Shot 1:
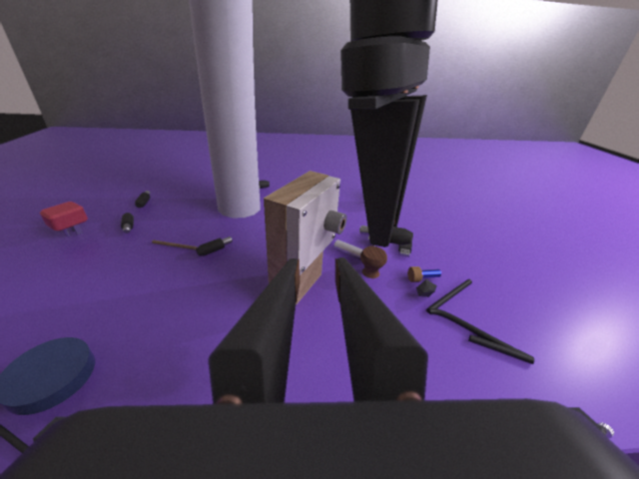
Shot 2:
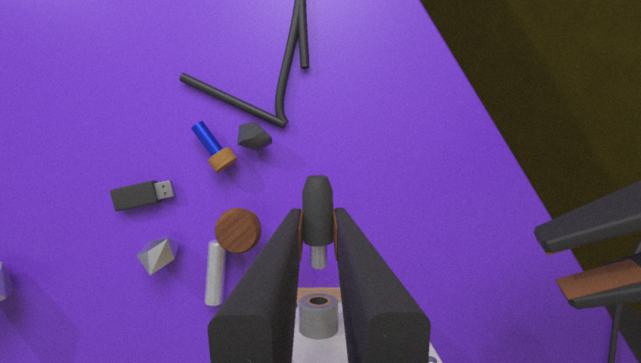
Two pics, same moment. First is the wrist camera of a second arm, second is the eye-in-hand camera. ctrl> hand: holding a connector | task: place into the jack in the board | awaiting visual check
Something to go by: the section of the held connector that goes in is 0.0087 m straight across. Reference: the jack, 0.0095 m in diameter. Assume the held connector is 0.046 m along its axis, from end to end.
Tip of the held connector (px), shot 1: [360, 229]
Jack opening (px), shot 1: [342, 224]
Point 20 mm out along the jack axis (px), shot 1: [362, 230]
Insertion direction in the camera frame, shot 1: [-0.88, -0.30, 0.36]
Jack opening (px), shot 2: [318, 300]
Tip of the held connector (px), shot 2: [318, 266]
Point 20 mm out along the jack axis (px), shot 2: [318, 262]
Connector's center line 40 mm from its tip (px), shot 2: [317, 189]
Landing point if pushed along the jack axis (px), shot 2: [318, 300]
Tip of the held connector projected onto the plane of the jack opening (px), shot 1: [342, 224]
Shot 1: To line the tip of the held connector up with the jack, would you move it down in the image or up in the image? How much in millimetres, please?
Down, 0.1 mm
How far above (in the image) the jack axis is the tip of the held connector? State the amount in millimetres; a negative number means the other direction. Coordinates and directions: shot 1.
0.1
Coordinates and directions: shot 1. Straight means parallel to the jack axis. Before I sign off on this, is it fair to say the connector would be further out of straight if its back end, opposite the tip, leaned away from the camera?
No
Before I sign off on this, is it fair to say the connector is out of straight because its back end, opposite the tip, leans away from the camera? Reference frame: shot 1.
No
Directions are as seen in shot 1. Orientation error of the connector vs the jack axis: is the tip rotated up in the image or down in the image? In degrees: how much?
Down, 7°
